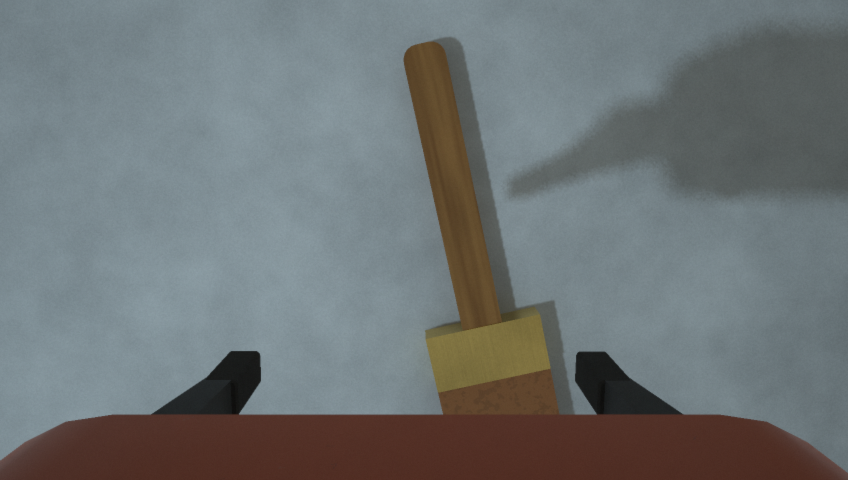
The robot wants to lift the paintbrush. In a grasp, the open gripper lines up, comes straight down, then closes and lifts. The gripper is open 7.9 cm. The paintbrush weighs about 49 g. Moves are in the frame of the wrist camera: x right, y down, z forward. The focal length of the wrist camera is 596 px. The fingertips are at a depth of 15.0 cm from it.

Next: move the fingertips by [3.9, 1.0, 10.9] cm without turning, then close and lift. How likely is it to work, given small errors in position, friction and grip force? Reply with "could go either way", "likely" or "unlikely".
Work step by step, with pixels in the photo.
Open fingertips: [418, 337] and [600, 337]
Their height above the table: 2.1 cm
Way in: clear.
Between the pads: nothing. They close 0.8 cm short of it.
Answer: unlikely

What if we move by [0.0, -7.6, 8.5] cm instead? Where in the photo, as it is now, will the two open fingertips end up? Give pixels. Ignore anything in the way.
[320, 127] and [520, 128]

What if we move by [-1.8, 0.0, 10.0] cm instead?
[282, 316] and [471, 316]

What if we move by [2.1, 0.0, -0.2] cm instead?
[343, 369] and [662, 369]
